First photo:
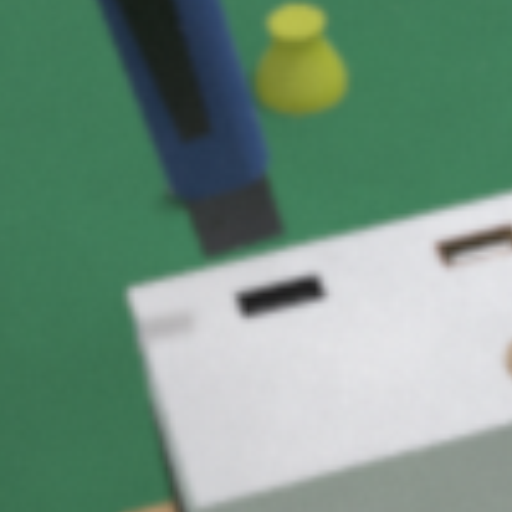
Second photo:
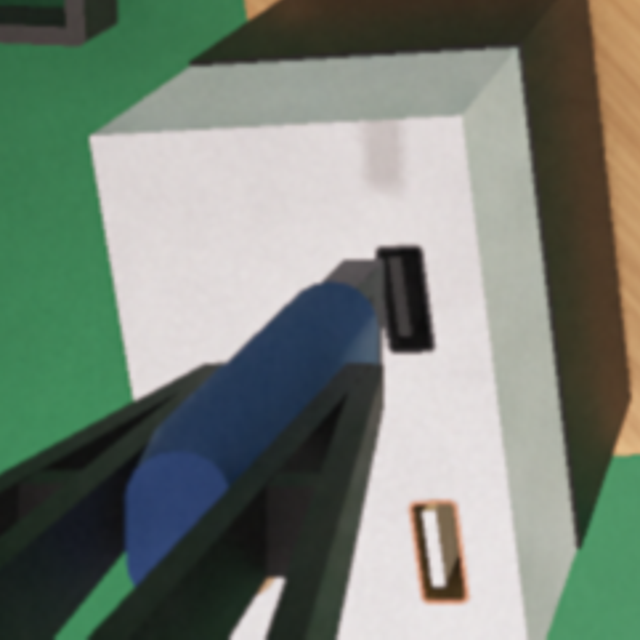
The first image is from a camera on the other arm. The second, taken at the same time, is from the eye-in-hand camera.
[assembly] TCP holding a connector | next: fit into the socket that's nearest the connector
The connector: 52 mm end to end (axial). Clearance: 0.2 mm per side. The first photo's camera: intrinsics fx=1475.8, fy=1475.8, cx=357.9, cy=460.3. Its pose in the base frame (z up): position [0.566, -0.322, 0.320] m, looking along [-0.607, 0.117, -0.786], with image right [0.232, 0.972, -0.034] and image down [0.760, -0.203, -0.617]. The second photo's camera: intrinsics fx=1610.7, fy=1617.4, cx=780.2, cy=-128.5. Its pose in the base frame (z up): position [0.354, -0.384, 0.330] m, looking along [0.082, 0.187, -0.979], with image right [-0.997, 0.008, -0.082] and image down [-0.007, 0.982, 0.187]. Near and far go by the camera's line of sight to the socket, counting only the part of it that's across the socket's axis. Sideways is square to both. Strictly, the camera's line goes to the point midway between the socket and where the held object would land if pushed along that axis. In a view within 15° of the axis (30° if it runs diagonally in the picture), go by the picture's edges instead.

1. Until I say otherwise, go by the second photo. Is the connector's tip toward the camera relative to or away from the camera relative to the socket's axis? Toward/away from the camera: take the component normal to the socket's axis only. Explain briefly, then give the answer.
The second photo: tip at [363, 314], socket at [405, 299]
The first photo: tip at [243, 239], socket at [280, 295]
Let g be the gap along the axis, d the offset away from the second photo's camera, and s the offset to the right in the second photo
s ≈ -2.8 mm
In the second photo it looks 3.6 mm out along the axis: 0.51 g + 0.86 d + 0.01 s = 3.6
In the first photo it looks 8.5 mm out along the axis: 0.7 g - 0.34 d + 0.62 s = 8.5
Solving: g = 12.9 mm, d = -3.5 mm
=> Toward
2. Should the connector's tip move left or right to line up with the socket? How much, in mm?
Right, 2.8 mm
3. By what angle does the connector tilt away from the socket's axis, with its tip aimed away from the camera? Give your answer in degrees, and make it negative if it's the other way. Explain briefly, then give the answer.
If it were straight, the connector would be seen about 32° from end-on
It's seen about 22° from end-on
Its tail end leans 32 - 22 = 10° toward the camera, so its tip points away from the camera
=> 10
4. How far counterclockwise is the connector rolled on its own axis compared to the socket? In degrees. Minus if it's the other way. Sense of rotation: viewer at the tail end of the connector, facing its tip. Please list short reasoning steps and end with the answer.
Across its tip, its midline runs from [342, 314] to [384, 315]
Matched to the socket, that would run from [342, 316] to [384, 313]
So it's rolled about 5° clockwise
=> -5
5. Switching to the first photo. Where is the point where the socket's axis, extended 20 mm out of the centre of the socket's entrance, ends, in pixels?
[269, 193]
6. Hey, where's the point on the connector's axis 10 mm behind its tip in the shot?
[224, 184]
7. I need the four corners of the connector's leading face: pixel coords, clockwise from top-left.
[200, 241], [281, 216], [286, 236], [205, 261]
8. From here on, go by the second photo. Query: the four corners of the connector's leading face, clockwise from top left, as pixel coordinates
[342, 258], [384, 258], [384, 371], [341, 371]
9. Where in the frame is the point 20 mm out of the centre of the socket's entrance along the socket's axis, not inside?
[344, 387]
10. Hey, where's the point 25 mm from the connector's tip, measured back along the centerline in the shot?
[291, 399]
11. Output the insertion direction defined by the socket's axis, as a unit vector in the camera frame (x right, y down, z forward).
[0.08, -0.19, 0.98]
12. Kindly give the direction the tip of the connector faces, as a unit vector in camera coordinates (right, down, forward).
[0.00, -0.03, 1.00]
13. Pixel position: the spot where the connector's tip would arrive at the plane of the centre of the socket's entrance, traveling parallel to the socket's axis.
[401, 263]
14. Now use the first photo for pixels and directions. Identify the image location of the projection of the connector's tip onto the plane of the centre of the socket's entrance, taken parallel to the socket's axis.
[251, 302]
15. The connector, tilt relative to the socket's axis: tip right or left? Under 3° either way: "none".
Right
